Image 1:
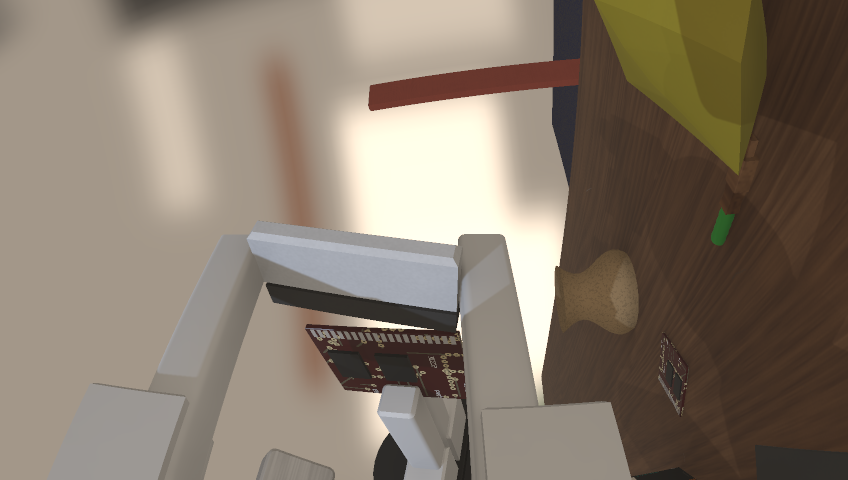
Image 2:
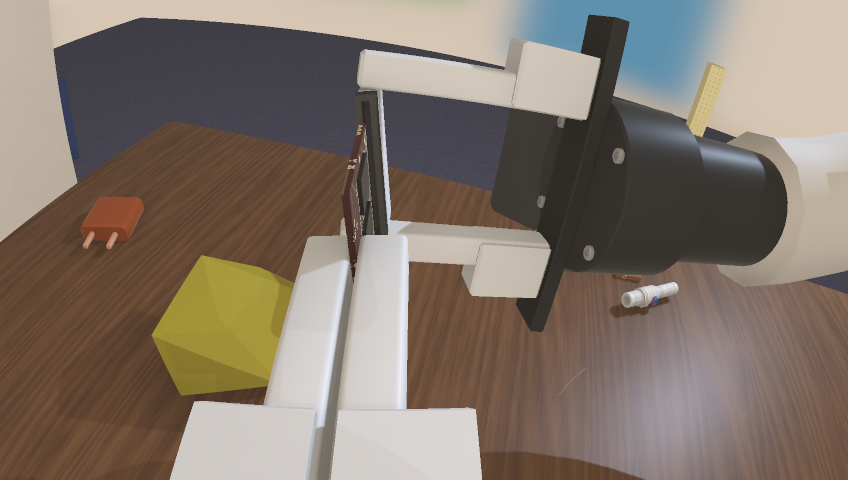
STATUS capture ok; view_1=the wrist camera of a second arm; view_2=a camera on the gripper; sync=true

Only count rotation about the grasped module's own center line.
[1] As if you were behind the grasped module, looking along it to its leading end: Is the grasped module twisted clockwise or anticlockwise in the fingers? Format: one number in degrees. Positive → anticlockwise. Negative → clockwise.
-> 0
